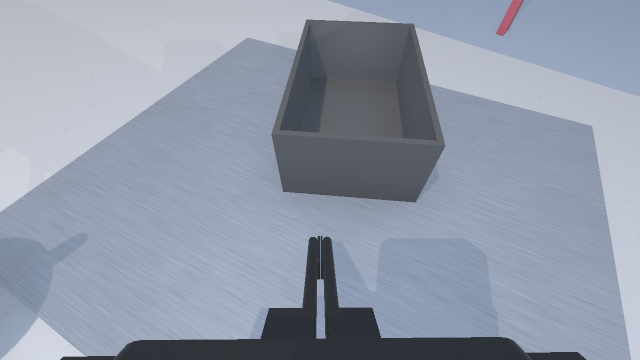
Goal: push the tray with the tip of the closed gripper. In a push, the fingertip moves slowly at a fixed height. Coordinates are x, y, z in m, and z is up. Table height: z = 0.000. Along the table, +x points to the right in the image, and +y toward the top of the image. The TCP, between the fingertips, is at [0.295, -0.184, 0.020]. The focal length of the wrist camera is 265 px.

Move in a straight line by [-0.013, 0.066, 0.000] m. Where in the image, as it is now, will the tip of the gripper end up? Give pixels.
[303, 159]

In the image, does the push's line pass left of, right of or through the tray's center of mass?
Left of it

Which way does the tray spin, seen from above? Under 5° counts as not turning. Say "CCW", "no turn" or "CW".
CW

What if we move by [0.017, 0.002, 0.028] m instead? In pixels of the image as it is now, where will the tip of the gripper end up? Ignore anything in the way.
[353, 216]

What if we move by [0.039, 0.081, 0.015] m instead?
[373, 129]

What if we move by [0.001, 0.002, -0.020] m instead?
[321, 253]

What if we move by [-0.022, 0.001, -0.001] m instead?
[282, 243]
